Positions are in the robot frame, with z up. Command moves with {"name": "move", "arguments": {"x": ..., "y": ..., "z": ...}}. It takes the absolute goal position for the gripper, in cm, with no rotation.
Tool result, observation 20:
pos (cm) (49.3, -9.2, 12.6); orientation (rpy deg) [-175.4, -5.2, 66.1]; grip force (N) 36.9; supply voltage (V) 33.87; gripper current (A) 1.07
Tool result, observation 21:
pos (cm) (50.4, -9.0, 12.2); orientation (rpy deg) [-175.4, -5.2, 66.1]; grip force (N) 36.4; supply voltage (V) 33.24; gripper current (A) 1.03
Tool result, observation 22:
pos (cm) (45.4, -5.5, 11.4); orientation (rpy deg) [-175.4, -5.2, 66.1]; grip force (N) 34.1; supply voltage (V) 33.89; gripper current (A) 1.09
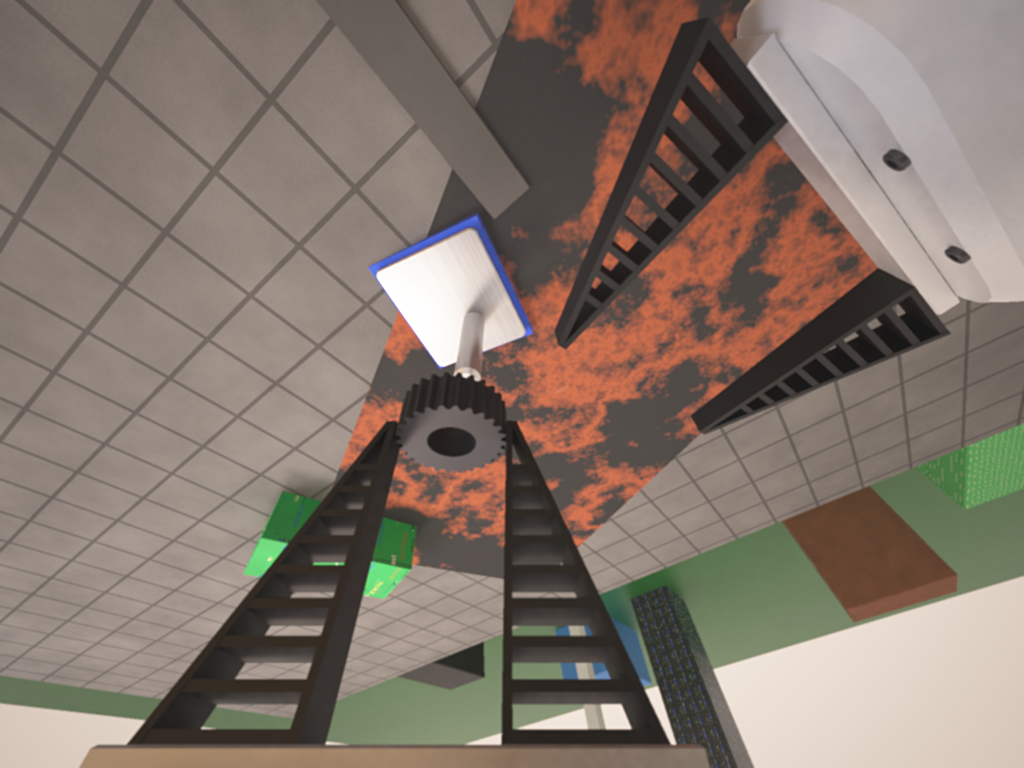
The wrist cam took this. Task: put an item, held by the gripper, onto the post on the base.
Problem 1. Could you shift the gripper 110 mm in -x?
{"name": "move", "arguments": {"x": 34.4, "y": -5.5, "z": 11.4}}
